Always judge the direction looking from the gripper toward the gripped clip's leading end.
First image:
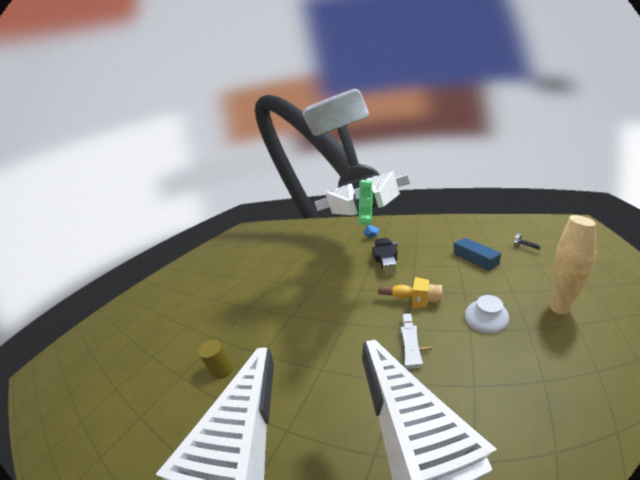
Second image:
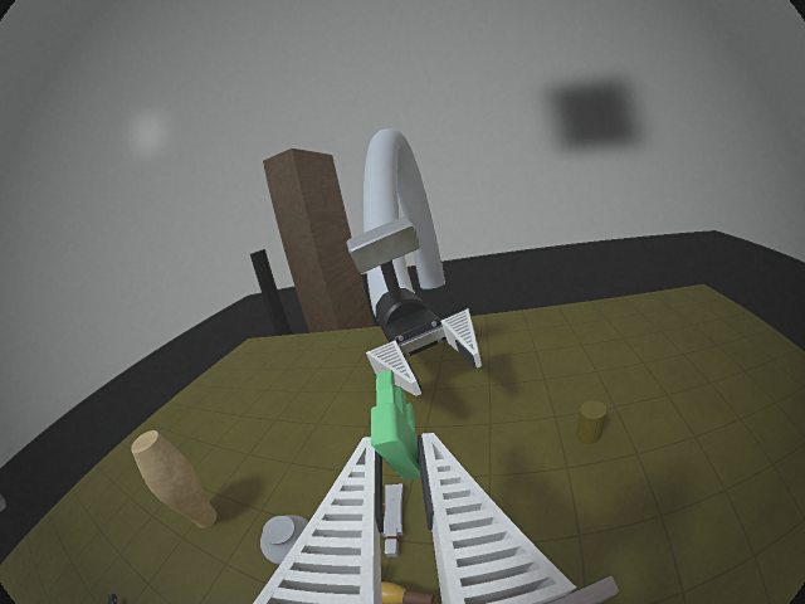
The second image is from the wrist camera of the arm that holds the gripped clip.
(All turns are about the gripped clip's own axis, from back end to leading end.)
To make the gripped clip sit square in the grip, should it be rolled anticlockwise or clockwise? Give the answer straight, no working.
clockwise
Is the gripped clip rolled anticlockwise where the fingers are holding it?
yes
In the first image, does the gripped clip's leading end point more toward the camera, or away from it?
toward
